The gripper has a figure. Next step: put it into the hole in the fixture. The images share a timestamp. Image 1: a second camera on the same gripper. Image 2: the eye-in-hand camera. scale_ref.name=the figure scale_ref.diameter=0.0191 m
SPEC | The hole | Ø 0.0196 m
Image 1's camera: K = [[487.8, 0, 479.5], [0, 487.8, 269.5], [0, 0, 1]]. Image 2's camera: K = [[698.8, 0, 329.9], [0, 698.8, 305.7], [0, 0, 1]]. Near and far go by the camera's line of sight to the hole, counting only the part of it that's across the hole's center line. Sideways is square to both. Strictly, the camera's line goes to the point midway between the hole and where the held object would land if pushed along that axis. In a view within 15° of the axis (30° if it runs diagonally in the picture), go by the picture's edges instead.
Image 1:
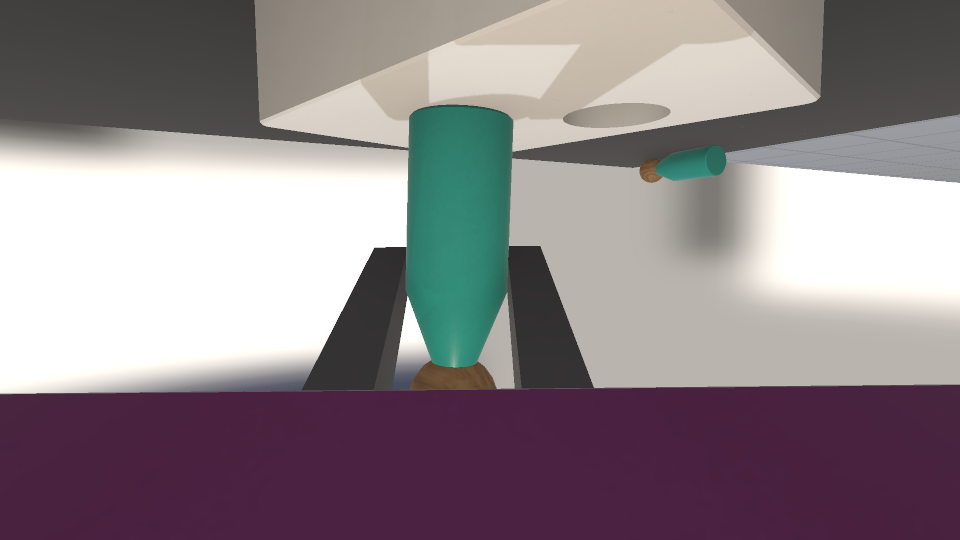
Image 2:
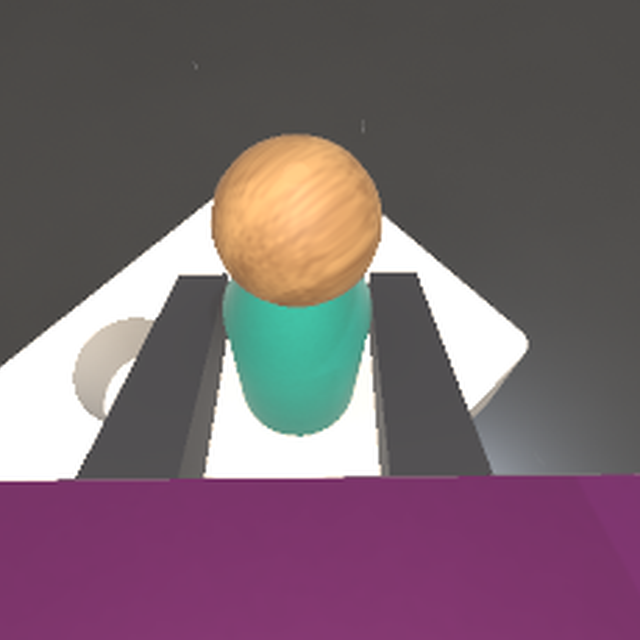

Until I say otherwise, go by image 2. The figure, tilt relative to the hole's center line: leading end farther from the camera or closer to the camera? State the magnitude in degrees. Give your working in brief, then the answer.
Leading end at (298, 381)
50 mm back along its center line: (297, 236)
If it were straight, that would be at (276, 235)
The difference has a component of 9.7 px closer to the camera
At about 8.57 px/mm, that's 9.7 / 8.57 = 1.1 mm
Its rear end leans asin(1.1 / 50) = 1° that way, so its leading end points farther from the camera
So: farther, 1°
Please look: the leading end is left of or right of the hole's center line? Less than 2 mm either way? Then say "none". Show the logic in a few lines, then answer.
Leading end at (298, 381), hole at (130, 369)
Gap along the axis ≈ 0.5 mm
Pushed straight in, it lands at (298, 382)
Its miss has a component of 145.0 px right
Scale that way ≈ 5.95 px/mm
Offset = 145.0 / 5.95 = 24.4 mm
So: right
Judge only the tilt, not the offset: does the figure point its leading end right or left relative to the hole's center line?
left
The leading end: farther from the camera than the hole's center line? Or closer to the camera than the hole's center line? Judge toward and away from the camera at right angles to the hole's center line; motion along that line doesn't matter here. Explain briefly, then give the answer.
Image 2: leading end at (298, 381), hole at (130, 369)
Image 1: leading end at (461, 117), hole at (615, 116)
Let g be the gap along the axis, d the offset away from image 2's camera, and s the offset to the right in image 2
s ≈ 24.4 mm
In image 2 it looks -19.1 mm out along the axis: 0.41 g + 0.89 d - 0.21 s = -19.1
In image 1 it looks -1.7 mm out along the axis: 0.98 g + 0.21 d + 0.05 s = -1.7
Solving: g = 0.4 mm, d = -15.9 mm
So: closer
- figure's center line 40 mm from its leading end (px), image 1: (455, 332)
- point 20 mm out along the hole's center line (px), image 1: (614, 222)
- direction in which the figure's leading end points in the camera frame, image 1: [0.03, -1.00, -0.07]
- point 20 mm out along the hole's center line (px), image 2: (93, 325)
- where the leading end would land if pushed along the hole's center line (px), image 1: (461, 114)
